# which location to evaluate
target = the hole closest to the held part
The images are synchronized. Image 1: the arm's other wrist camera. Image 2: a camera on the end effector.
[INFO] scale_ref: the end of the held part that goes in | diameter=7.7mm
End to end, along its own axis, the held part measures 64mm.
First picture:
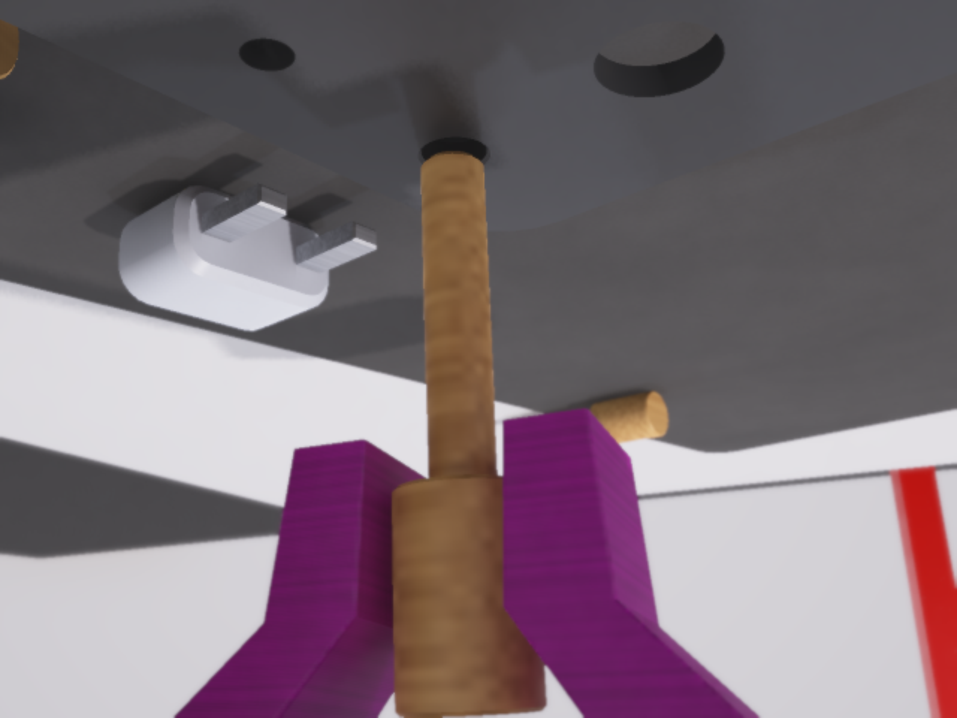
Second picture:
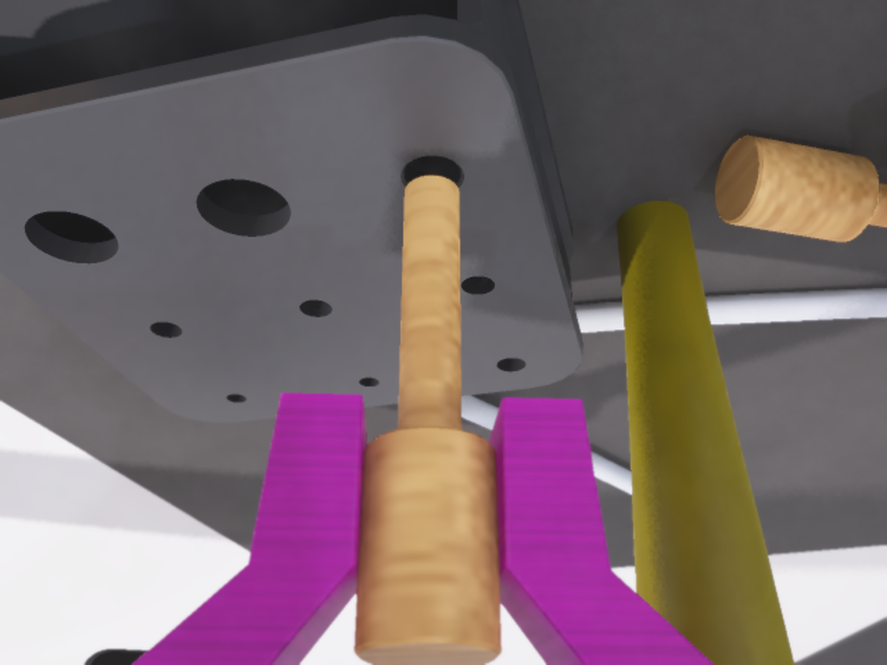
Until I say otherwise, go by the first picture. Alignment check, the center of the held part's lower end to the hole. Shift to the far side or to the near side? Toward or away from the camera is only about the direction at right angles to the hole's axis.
Far side

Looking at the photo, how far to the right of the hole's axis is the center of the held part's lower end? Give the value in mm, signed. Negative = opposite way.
-0.3
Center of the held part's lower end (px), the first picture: (452, 163)
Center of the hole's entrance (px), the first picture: (454, 155)
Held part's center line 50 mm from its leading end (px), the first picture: (466, 579)
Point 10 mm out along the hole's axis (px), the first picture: (456, 229)
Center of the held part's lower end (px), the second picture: (431, 188)
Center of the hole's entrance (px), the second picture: (432, 176)
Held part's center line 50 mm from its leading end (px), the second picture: (428, 533)
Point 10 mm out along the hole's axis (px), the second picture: (431, 234)
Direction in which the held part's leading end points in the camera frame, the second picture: [0.00, -0.86, 0.51]
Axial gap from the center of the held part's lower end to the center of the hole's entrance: 1.4 mm
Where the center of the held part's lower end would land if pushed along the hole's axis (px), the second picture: (432, 180)
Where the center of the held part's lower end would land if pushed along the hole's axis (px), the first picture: (451, 152)

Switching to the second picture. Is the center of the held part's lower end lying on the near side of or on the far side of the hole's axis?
Far side
